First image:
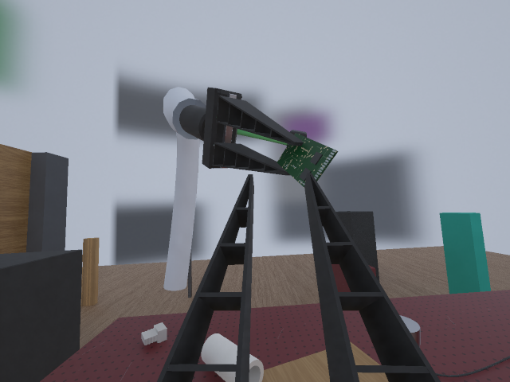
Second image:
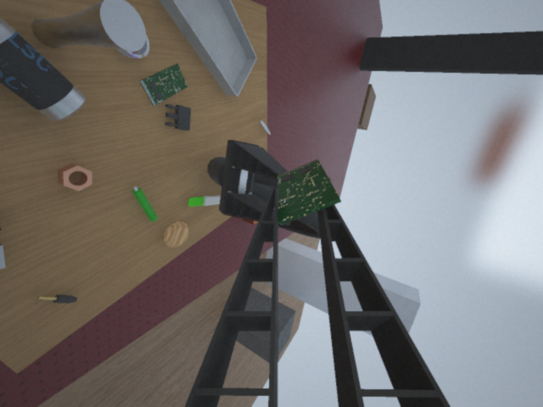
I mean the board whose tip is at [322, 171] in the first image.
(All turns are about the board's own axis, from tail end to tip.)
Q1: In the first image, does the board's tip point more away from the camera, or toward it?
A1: toward
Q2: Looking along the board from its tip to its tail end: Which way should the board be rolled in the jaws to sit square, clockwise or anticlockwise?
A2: anticlockwise
